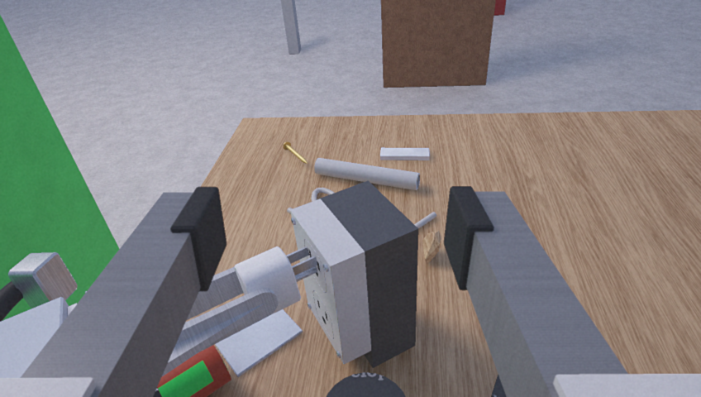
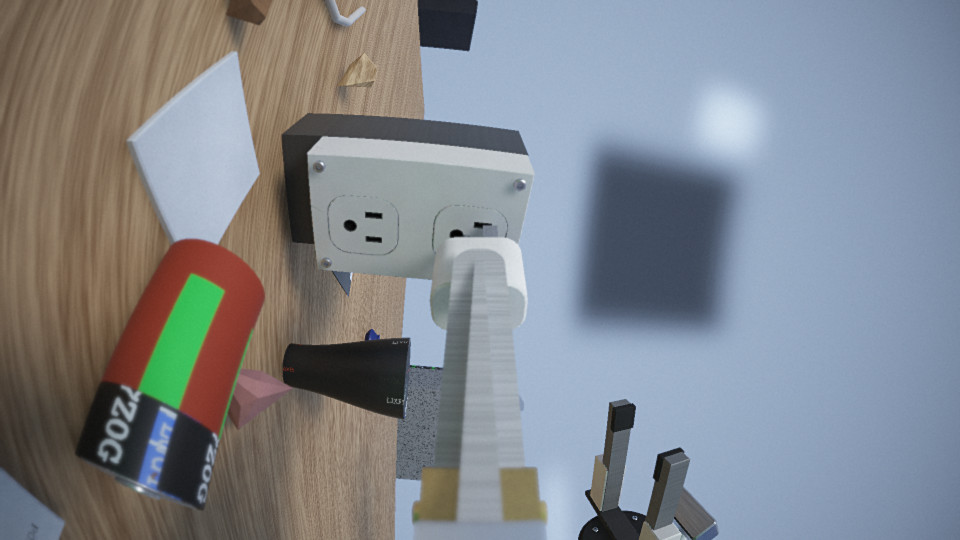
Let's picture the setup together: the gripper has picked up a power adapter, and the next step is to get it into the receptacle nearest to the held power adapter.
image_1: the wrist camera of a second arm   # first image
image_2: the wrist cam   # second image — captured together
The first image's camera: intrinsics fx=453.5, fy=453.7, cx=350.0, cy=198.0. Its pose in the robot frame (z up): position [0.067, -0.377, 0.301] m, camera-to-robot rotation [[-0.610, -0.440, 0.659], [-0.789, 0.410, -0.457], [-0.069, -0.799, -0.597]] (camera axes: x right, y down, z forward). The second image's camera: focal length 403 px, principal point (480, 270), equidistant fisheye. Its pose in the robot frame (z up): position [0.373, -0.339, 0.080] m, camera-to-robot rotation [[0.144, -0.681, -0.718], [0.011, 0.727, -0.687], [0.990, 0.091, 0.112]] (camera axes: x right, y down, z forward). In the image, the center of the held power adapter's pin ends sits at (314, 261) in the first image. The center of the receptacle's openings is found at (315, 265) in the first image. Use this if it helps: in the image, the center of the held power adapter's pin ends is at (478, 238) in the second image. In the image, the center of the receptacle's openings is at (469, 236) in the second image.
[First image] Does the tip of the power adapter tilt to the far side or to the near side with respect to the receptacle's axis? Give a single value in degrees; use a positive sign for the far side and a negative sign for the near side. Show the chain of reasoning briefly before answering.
If it were straight, the power adapter would be seen about 77° from end-on
It's seen about 77° from end-on
Its rear end leans 77 - 77 = 0°
So: 0
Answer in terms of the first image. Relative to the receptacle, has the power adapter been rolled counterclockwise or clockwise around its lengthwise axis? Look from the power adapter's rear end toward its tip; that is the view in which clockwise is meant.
Counterclockwise
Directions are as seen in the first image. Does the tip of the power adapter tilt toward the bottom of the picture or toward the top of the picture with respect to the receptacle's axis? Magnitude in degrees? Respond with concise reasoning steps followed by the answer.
Tip at (314, 261)
30 mm back along its center line: (270, 282)
If it were straight, that would be at (269, 280)
The difference has a component of 2.1 px toward the bottom of the picture
At about 1.64 px/mm, that's 2.1 / 1.64 = 1.3 mm
Its rear end leans asin(1.3 / 30) = 2° that way, so its tip points toward the top of the picture
So: Up, 2°
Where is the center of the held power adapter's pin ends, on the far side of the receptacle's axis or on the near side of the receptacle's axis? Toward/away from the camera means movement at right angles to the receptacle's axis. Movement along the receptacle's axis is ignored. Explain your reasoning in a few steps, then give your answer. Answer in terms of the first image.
The first image: tip at (314, 261), receptacle at (315, 265)
The second image: tip at (478, 238), receptacle at (469, 236)
Let g be the gap along the axis, d the offset away from the first image's camera, and s the offset downward in the first image
s ≈ -2.8 mm
In the first image it looks -0.3 mm out along the axis: 0.98 g + 0.22 d = -0.3
In the second image it looks 0.9 mm out along the axis: 0.53 g - 0.67 d + 0.51 s = 0.9
Solving: g = 0.4 mm, d = -3.2 mm
So: Near side
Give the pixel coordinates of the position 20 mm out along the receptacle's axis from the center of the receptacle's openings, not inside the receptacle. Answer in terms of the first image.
(286, 278)
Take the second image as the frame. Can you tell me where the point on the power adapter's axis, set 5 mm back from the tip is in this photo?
(478, 244)
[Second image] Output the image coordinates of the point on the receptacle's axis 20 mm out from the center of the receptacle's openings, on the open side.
(470, 262)
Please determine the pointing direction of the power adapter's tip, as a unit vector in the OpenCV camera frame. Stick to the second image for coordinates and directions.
[0.00, -0.63, 0.78]
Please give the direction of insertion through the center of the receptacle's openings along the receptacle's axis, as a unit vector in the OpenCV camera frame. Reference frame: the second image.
[-0.03, -0.60, 0.80]
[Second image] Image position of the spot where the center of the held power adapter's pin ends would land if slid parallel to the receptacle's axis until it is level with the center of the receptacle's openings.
(478, 237)
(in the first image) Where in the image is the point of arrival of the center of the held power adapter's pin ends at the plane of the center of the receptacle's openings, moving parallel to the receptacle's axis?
(314, 261)
